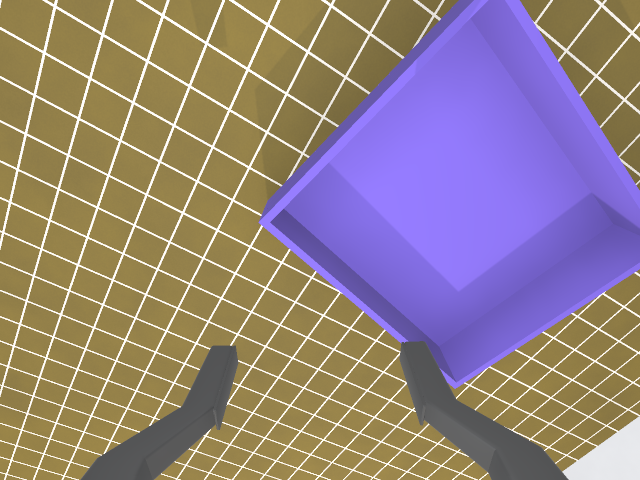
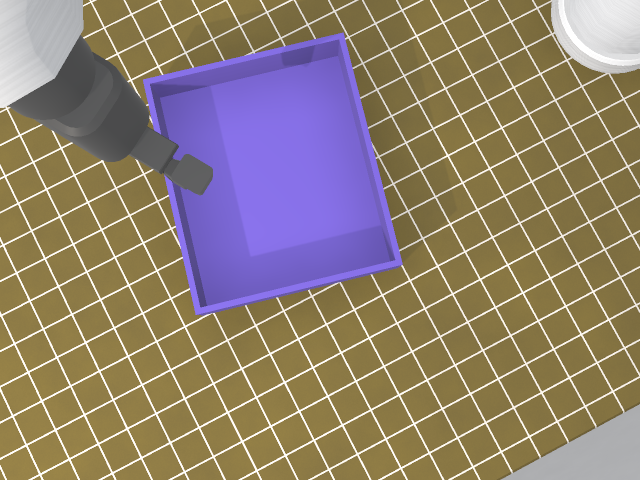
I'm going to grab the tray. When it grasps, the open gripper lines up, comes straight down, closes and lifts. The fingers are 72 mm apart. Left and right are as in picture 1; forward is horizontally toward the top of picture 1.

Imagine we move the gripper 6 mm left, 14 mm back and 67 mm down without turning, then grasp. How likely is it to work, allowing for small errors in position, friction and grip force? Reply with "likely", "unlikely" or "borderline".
unlikely

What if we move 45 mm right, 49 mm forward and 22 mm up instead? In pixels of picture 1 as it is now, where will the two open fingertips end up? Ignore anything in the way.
(348, 284) and (569, 280)

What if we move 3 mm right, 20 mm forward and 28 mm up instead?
(221, 367) and (433, 363)

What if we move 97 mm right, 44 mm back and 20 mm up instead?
(456, 462) and (617, 458)

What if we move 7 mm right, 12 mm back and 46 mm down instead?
(268, 313) and (392, 310)

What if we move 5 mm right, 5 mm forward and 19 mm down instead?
(254, 318) and (402, 315)

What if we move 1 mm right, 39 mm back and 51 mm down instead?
(262, 342) and (377, 340)
